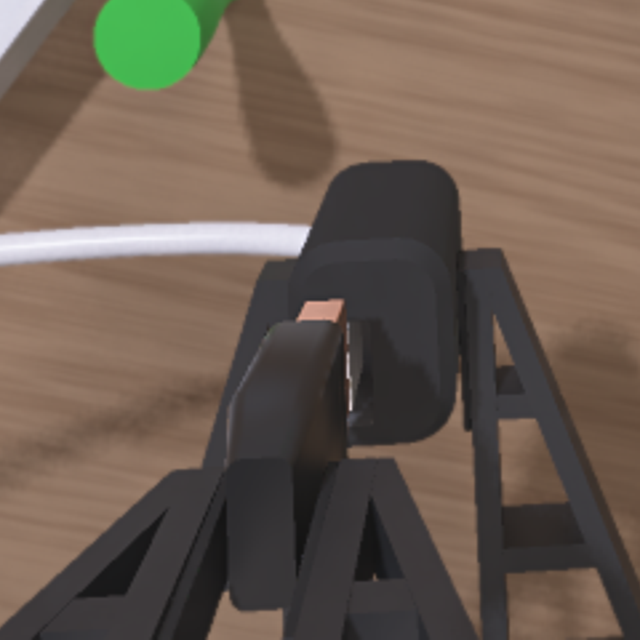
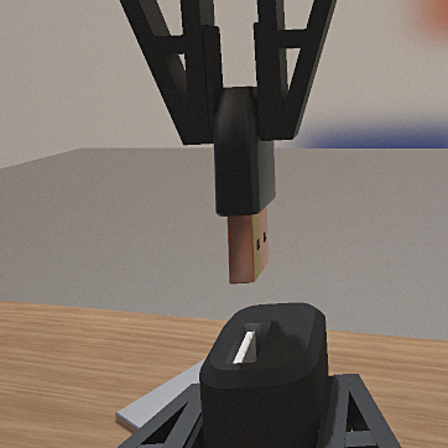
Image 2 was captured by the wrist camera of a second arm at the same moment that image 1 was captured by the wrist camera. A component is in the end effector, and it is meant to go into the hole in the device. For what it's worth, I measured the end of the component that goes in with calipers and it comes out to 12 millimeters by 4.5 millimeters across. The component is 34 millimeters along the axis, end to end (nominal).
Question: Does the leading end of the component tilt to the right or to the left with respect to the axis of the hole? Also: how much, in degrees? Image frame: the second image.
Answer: Left, 2°

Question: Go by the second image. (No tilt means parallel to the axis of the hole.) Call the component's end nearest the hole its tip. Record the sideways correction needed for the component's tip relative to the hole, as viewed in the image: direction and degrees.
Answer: Right, 2°

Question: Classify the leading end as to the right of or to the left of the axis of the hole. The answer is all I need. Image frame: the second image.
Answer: Right

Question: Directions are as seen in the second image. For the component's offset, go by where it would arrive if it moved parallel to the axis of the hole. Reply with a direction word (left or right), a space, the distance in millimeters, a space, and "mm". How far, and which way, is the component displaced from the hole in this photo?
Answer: right 0.9 mm

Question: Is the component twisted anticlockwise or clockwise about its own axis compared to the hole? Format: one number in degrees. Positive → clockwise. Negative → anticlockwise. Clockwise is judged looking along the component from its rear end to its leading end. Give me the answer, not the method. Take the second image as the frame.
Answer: 0

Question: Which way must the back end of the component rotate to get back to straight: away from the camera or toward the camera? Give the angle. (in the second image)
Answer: Toward the camera, 5°

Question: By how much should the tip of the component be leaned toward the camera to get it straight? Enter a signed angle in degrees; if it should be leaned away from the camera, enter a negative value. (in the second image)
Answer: -5°

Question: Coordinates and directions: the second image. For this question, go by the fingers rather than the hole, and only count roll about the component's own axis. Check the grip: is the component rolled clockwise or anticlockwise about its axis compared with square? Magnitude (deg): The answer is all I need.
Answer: 0°

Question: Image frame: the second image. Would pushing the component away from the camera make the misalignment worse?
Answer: Yes

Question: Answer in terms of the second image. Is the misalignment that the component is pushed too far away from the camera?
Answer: Yes
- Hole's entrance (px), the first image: [350, 374]
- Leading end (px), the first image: [327, 356]
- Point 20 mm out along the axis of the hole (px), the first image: [323, 479]
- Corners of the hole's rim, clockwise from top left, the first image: [325, 322], [369, 320], [375, 425], [331, 427]
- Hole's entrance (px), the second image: [249, 341]
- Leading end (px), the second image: [250, 272]
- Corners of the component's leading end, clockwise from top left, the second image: [246, 263], [269, 262], [254, 283], [228, 284]
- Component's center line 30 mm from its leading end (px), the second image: [244, 109]
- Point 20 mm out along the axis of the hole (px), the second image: [242, 226]
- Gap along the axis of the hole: 9.1 mm
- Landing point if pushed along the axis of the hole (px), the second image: [253, 321]
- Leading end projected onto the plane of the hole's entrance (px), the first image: [339, 316]
